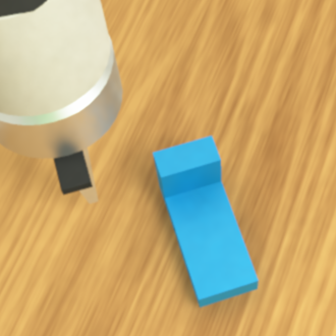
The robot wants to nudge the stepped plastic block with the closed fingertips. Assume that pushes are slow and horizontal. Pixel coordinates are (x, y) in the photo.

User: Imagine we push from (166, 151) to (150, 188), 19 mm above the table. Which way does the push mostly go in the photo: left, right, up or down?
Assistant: down

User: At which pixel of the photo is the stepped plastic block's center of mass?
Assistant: (201, 214)

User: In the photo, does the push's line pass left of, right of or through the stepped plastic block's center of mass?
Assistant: Left of it

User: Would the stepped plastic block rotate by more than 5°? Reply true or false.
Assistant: true
